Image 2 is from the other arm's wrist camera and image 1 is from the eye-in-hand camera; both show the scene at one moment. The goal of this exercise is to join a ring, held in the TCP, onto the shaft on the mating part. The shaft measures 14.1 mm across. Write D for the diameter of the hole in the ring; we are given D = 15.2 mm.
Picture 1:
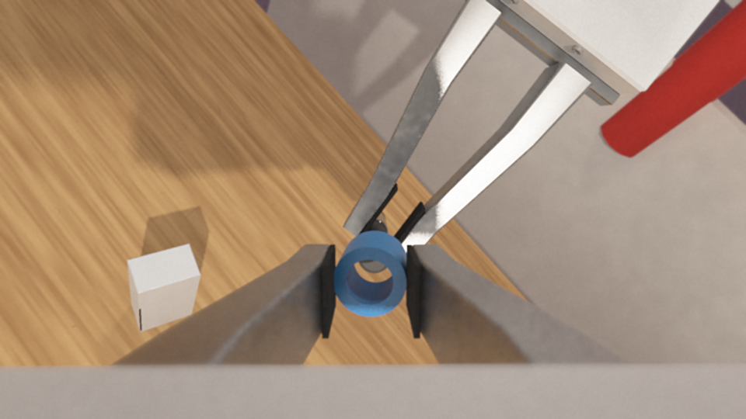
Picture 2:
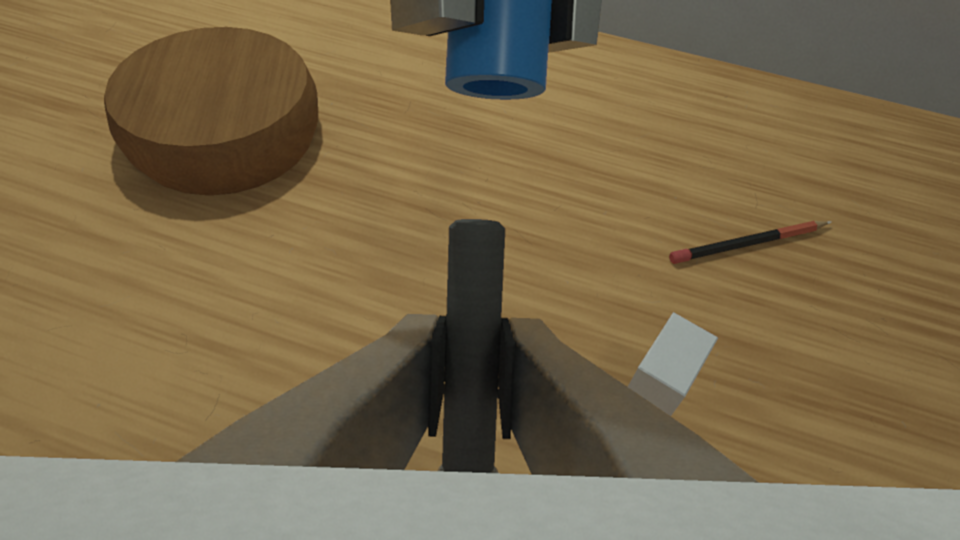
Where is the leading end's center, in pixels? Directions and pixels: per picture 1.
[375, 262]

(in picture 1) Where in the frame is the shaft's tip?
[374, 257]

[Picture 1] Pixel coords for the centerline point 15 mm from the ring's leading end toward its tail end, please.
[371, 276]

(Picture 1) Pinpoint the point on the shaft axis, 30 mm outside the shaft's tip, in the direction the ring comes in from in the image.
[375, 275]

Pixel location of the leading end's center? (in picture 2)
[495, 88]

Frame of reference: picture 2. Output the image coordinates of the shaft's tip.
[477, 221]

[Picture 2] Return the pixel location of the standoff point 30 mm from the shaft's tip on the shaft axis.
[482, 96]

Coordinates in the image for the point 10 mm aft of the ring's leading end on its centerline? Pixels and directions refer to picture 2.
[497, 44]

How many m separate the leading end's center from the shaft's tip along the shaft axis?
0.0315 m

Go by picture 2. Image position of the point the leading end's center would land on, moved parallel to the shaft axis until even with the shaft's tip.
[489, 224]

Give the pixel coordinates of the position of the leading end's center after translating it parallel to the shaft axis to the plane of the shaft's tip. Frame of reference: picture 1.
[374, 245]

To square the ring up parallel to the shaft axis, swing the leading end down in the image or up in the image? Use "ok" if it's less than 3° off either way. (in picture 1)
down

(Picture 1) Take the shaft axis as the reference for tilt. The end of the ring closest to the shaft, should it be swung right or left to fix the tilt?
It should be swung left.

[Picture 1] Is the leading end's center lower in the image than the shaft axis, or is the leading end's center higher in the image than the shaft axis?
higher

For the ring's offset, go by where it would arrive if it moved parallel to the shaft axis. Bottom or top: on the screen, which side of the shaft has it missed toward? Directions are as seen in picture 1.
top
